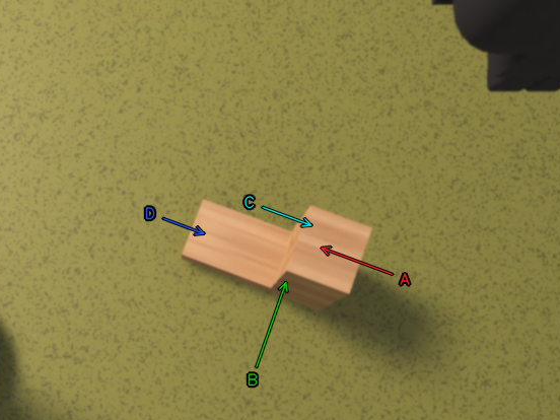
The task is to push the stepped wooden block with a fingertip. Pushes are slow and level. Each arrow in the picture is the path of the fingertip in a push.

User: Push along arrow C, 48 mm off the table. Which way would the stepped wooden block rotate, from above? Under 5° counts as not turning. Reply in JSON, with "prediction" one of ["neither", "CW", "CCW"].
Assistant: {"prediction": "CW"}
